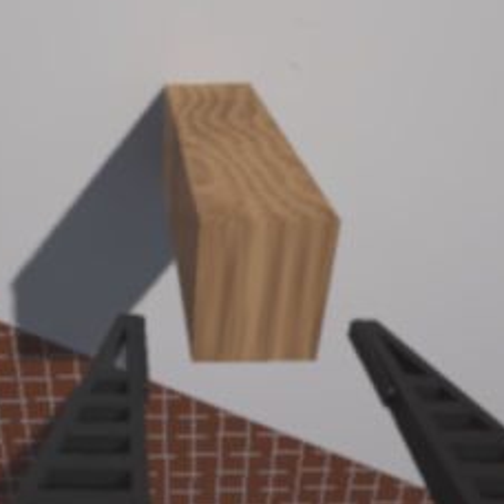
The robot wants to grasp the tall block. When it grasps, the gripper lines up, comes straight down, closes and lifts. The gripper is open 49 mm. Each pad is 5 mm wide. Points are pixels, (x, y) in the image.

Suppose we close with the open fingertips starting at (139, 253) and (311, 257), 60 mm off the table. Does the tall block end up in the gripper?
Yes.
